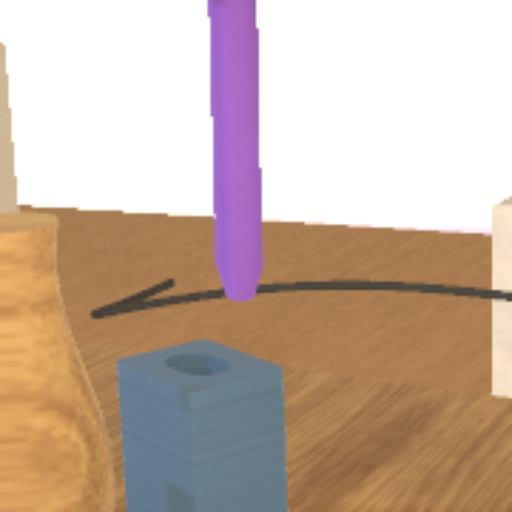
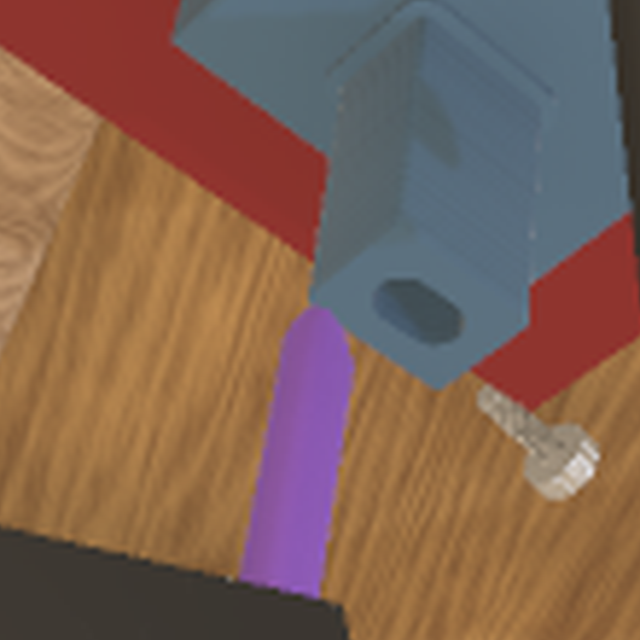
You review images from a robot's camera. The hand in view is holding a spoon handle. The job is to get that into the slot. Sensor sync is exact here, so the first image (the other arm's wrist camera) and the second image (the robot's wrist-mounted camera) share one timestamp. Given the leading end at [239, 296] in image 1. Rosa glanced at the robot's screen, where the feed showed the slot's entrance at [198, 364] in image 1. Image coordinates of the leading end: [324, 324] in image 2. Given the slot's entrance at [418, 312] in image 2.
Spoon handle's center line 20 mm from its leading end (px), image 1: [235, 136]
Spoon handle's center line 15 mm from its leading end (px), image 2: [305, 436]
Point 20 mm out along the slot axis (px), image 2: [403, 449]
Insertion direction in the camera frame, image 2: [-0.01, -0.80, 0.60]
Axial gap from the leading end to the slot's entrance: 12 mm
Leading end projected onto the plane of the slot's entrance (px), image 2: [336, 243]
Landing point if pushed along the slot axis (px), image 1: [243, 387]
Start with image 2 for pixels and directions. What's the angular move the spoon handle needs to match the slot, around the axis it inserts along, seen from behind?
22 degrees counterclockwise
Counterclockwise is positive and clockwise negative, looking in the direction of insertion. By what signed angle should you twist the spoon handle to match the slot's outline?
+22°
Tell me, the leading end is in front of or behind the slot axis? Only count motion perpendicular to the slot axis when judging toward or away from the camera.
In front
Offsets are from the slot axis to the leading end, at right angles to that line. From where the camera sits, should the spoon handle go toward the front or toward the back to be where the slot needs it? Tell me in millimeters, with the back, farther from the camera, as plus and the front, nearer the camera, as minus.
+8 mm
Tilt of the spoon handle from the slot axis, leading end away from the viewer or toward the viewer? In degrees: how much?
1 deg toward
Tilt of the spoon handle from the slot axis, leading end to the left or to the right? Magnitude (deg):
1 deg right
